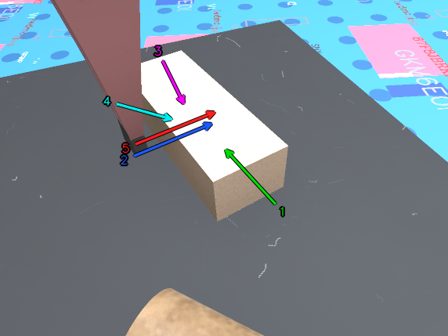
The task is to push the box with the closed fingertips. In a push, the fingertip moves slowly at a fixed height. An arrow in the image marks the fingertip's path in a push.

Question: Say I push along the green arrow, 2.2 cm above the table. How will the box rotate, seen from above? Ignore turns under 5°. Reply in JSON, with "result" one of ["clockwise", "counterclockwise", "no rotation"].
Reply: {"result": "no rotation"}
